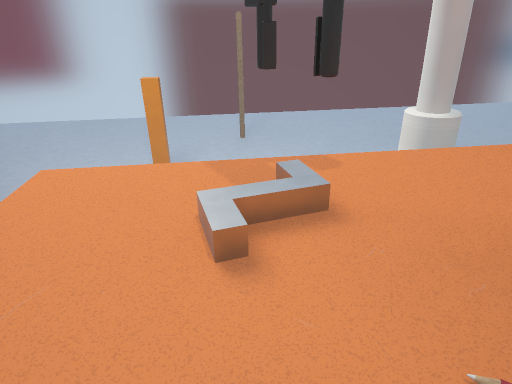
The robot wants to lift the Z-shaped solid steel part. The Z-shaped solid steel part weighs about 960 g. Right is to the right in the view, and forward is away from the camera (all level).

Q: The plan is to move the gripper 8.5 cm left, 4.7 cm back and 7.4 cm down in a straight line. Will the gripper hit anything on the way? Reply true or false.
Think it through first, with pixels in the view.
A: Path of the gripper's tip: [292, 72] to [182, 184]
Height above the table: 11.6 cm to 4.2 cm
Nothing is in the way.
Answer: false
